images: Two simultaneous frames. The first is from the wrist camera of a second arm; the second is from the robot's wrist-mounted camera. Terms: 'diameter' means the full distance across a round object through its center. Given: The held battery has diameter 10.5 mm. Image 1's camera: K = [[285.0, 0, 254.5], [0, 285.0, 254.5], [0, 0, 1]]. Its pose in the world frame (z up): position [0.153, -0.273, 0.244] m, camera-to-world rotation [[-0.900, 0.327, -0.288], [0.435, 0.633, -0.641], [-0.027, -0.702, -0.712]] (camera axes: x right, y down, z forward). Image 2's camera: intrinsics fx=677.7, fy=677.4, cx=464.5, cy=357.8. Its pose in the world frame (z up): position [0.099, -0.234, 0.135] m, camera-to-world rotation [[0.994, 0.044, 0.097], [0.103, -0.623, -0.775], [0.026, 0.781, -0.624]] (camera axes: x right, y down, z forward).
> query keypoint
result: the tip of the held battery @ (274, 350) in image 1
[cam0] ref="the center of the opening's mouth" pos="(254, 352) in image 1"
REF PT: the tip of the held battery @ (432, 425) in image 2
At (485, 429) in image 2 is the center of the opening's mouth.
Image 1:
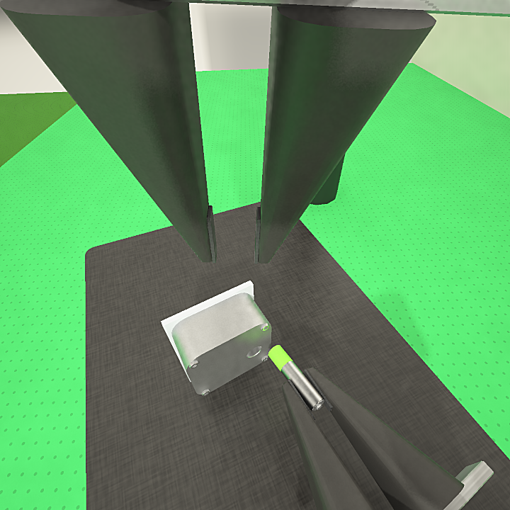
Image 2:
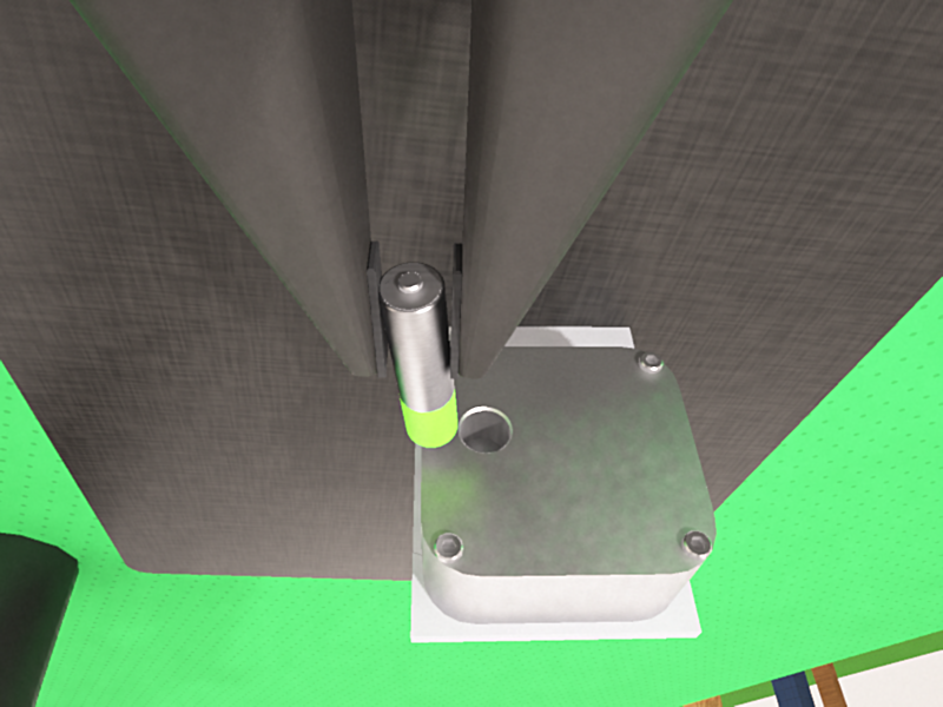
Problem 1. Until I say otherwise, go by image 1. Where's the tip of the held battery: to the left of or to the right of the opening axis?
right
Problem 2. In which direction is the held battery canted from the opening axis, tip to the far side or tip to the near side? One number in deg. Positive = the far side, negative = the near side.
3
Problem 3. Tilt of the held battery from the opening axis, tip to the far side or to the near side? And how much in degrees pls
far side, 3°
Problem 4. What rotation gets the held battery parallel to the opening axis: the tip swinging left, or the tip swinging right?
right
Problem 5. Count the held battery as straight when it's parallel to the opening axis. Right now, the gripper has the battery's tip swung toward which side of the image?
Left
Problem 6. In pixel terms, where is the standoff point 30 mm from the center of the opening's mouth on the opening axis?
(277, 390)
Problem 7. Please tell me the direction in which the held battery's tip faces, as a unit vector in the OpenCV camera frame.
[-0.55, -0.53, 0.64]
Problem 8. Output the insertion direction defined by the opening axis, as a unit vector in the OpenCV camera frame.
[-0.50, -0.61, 0.62]
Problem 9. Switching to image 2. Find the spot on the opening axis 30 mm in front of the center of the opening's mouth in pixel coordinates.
(494, 341)
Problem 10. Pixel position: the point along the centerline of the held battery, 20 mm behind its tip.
(423, 372)
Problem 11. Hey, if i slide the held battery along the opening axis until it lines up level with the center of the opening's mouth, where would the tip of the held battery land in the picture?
(432, 444)
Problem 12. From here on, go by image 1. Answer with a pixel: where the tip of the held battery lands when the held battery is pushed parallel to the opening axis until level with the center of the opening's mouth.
(268, 341)
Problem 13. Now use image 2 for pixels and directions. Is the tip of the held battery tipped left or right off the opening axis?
right
